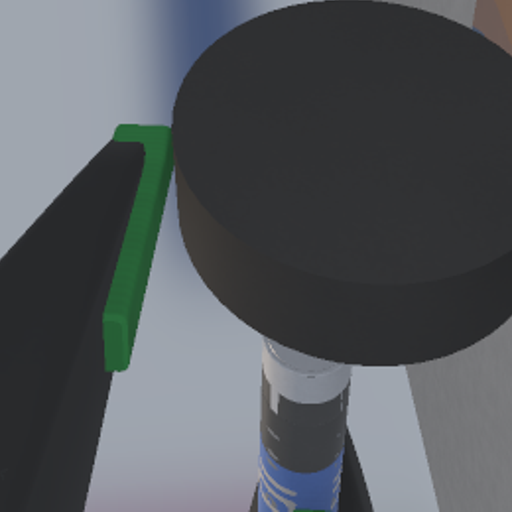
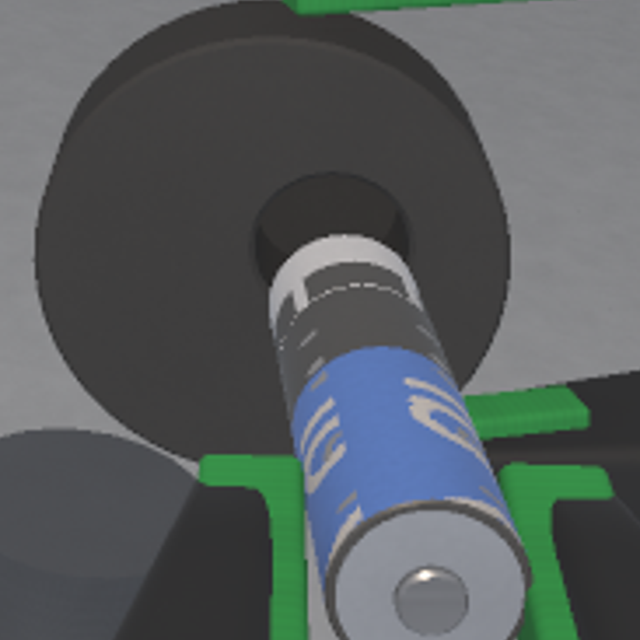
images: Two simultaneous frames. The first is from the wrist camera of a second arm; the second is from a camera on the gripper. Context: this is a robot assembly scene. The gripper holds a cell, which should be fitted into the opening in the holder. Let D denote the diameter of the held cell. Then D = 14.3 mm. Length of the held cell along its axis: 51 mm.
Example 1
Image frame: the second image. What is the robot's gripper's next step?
Swing the cell's tail end 4 deg left, pivoting on its tip. Move the cell 4.3 mm farther from the camera. Then guide it straight in.
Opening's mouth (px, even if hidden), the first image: [342, 238]
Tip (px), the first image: [308, 333]
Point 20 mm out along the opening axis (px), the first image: [337, 322]
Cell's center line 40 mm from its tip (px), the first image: [299, 481]
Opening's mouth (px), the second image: [331, 249]
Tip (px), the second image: [342, 302]
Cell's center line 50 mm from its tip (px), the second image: [429, 595]
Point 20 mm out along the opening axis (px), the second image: [340, 327]
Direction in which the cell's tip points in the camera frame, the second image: [0.03, -0.28, 0.96]
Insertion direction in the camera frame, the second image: [0.10, -0.30, 0.95]
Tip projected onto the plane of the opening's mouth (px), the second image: [331, 213]
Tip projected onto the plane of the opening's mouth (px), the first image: [312, 236]
